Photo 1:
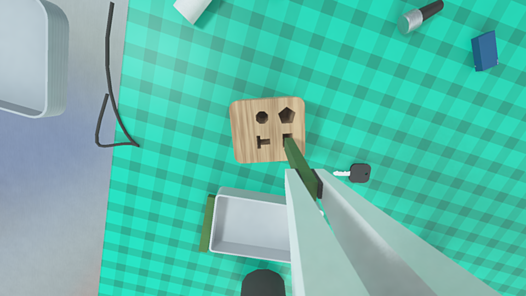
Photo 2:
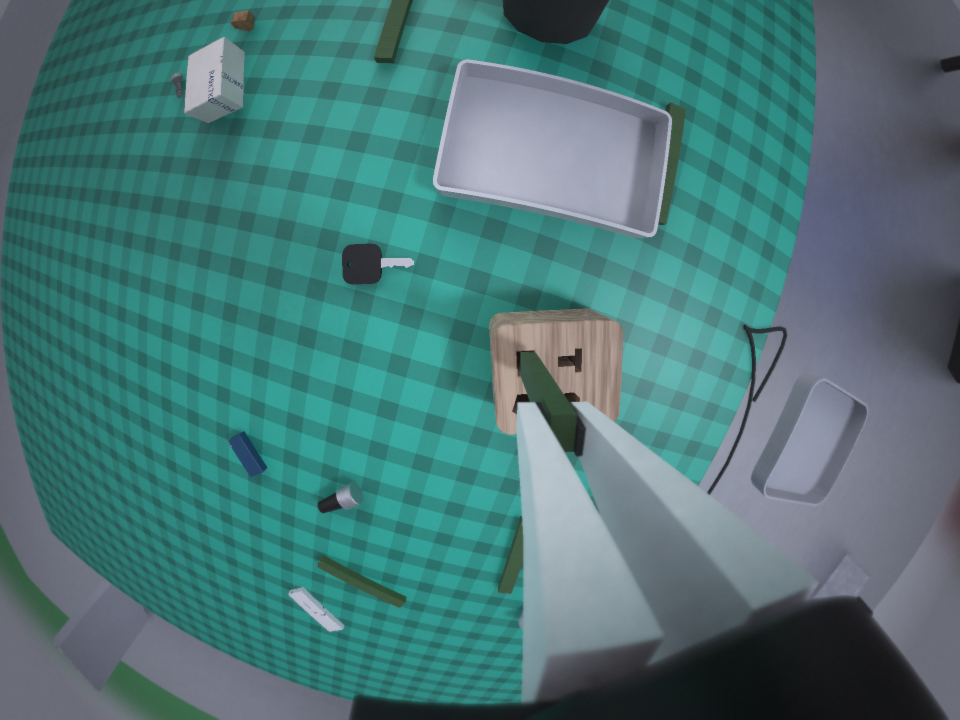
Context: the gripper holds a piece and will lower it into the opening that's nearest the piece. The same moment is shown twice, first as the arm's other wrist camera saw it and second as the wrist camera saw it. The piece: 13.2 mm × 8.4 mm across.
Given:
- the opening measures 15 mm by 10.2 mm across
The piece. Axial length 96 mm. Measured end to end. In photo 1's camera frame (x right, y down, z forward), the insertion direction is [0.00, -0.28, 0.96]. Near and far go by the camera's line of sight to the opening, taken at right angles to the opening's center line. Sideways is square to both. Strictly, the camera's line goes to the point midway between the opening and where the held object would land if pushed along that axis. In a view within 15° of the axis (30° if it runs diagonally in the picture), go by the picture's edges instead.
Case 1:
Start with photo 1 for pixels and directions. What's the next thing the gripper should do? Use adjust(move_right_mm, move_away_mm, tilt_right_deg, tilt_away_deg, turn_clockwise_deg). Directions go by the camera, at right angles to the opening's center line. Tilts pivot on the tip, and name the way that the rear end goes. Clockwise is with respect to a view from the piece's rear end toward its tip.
adjust(1.0, -1.9, 0, -3, -4)
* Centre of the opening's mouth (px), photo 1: (287, 140)
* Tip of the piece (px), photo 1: (288, 144)
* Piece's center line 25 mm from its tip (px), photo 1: (292, 152)
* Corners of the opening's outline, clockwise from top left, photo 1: (282, 133), (292, 133), (292, 146), (283, 147)
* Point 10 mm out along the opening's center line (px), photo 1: (288, 142)
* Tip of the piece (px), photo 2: (527, 363)
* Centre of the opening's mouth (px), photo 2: (525, 363)
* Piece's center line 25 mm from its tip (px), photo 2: (533, 375)
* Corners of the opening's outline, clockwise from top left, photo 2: (516, 351), (534, 350), (534, 375), (517, 376)
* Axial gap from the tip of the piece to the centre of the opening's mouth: 7.3 mm
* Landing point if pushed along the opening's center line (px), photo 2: (526, 360)
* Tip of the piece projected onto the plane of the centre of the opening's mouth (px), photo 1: (287, 142)
